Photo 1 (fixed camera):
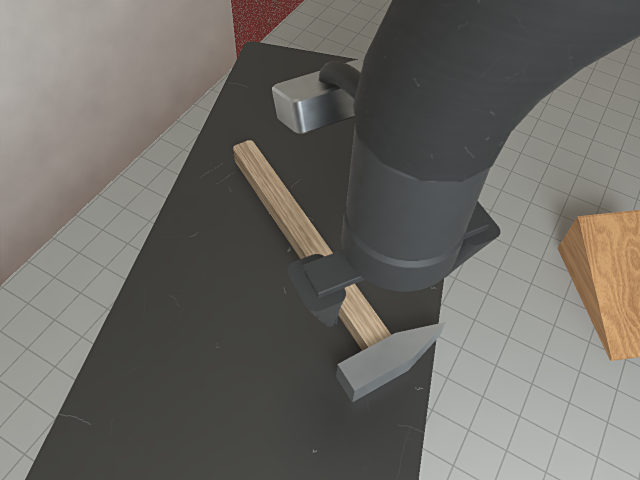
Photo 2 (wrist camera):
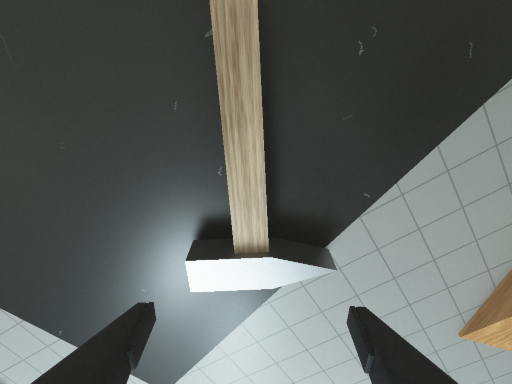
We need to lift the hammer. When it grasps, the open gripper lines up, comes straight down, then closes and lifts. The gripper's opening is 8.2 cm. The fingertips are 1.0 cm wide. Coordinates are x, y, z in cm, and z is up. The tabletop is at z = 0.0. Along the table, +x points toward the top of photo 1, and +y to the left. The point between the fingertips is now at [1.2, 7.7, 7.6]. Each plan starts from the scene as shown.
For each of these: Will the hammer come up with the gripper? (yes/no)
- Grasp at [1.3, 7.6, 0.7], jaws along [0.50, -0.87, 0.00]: yes
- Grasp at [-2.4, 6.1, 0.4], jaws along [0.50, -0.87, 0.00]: no
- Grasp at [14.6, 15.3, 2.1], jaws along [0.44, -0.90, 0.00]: no
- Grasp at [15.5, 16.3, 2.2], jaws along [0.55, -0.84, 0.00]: no
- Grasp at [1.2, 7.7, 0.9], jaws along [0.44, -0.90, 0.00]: yes
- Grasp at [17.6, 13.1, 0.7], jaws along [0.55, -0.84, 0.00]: no
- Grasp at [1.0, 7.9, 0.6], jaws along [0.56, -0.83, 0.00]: yes
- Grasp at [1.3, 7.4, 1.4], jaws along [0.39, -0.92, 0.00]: yes
